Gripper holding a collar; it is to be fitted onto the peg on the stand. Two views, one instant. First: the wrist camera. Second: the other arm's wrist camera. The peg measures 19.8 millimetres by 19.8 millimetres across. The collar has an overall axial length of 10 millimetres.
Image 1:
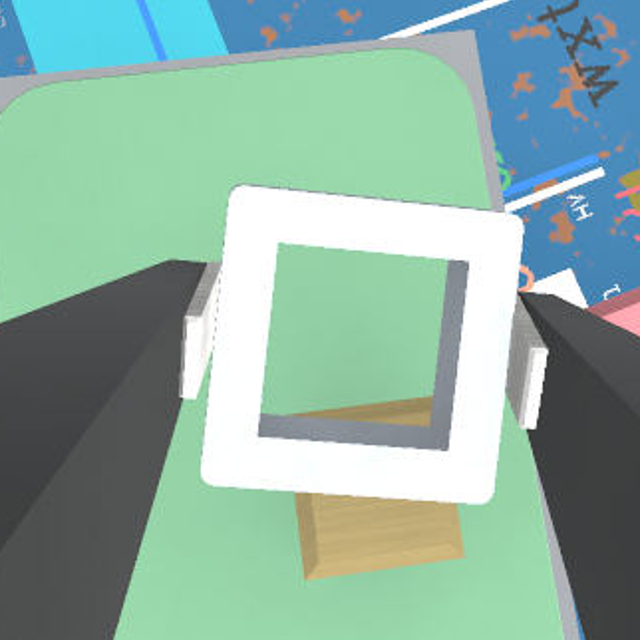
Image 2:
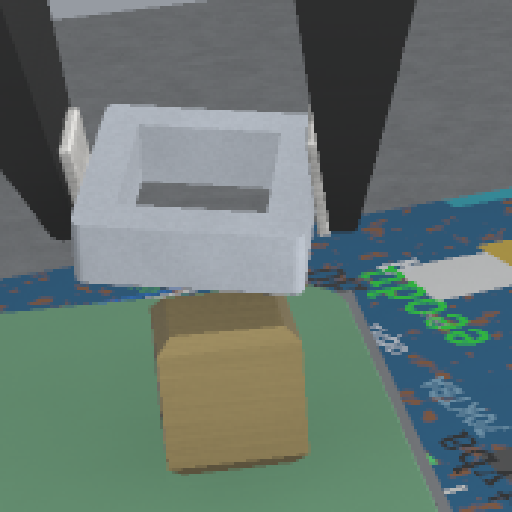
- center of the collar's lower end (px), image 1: [352, 332]
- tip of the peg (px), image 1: [375, 485]
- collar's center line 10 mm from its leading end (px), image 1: [364, 348]
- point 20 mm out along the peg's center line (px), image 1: [391, 491]
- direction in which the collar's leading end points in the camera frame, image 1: [-0.11, -0.04, 0.99]
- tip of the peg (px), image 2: [222, 311]
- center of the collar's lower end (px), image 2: [202, 225]
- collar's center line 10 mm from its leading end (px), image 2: [201, 168]
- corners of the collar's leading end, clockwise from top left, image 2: [110, 159], [320, 171], [303, 297], [73, 284]
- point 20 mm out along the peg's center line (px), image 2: [211, 174]
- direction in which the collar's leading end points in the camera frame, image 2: [-0.06, 0.80, 0.60]
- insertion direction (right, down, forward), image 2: [0.03, 0.93, 0.36]
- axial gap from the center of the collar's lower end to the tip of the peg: 7.1 mm
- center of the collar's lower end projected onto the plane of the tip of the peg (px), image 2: [206, 269]
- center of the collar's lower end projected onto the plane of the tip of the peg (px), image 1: [349, 338]
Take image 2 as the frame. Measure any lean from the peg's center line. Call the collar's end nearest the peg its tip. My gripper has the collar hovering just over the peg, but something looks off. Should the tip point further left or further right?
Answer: Further right.
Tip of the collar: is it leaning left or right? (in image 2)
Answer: Left.
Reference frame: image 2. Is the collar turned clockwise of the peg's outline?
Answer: Yes.
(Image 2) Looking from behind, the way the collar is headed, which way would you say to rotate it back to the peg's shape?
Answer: Counterclockwise.
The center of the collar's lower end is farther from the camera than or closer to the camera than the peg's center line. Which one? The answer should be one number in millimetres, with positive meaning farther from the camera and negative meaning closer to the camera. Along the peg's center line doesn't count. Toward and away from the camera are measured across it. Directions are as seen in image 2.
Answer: 18.1
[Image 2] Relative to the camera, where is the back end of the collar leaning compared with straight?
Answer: Toward the camera
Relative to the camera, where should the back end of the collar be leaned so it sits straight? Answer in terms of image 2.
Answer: Away from the camera
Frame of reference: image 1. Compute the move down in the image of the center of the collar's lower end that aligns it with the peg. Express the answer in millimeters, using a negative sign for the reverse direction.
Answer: 17.9
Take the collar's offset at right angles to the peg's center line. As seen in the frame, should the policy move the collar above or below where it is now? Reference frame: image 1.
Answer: Below
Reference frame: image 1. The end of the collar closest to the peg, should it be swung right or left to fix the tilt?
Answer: It should be swung right.
